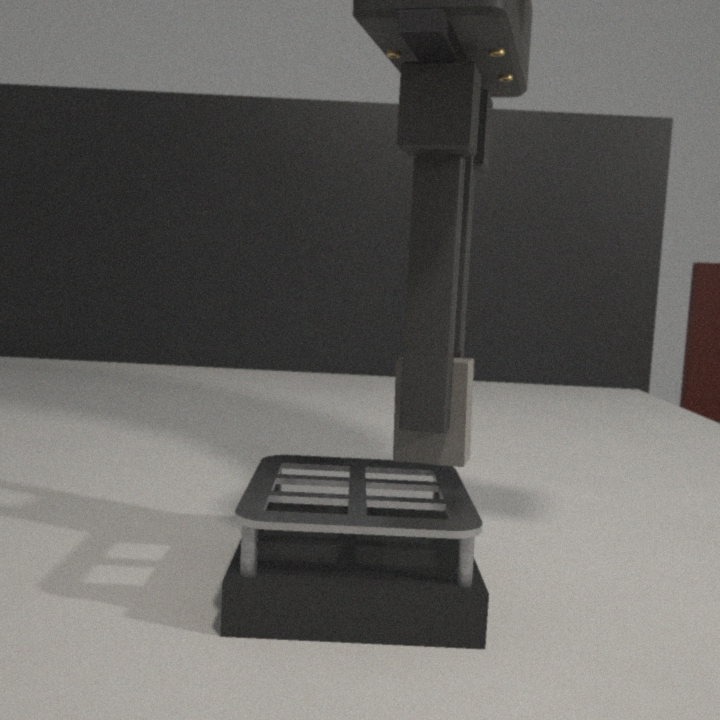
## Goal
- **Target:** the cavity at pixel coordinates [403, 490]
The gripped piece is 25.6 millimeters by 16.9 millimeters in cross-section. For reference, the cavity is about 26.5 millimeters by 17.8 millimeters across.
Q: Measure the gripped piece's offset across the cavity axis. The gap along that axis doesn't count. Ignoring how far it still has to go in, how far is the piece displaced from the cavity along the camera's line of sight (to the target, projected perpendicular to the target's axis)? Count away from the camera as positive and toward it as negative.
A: +12.1 mm
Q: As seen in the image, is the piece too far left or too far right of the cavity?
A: Too far right
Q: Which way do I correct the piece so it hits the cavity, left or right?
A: left
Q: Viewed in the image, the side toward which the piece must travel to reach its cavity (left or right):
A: Left
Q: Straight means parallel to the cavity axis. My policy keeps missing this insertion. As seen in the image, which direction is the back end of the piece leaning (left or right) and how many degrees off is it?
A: Left, 1.5 degrees
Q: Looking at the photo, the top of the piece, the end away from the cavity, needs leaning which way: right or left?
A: right
